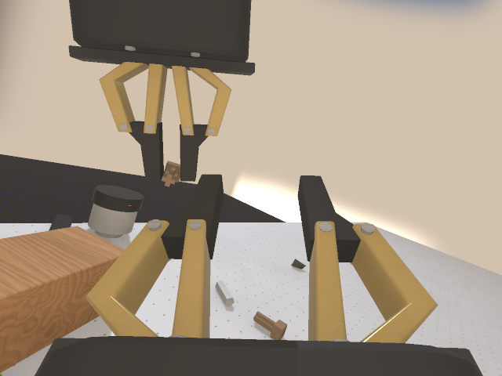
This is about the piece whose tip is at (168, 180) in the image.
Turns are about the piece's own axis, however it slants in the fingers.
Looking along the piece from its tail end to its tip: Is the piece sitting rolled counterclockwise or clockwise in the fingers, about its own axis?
counterclockwise
